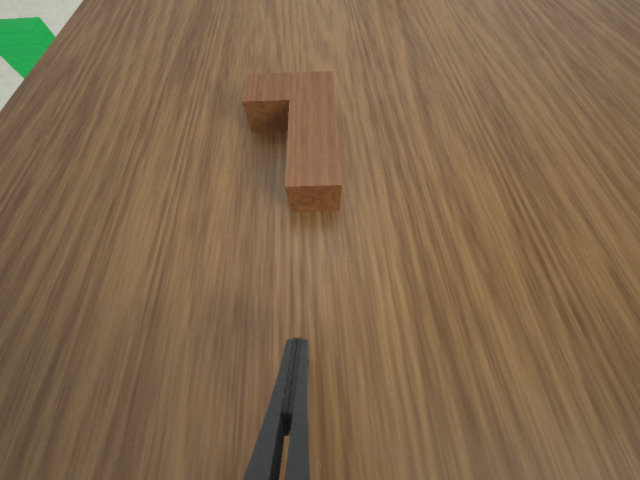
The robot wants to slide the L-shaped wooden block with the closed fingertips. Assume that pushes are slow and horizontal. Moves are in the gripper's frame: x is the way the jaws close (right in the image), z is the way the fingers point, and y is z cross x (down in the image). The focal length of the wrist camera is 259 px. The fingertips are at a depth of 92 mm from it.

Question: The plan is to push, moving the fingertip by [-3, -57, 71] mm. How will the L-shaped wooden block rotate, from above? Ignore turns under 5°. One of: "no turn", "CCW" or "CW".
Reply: no turn

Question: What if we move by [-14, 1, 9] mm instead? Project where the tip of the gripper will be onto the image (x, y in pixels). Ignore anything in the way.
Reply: [265, 329]

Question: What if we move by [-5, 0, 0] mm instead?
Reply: [284, 347]
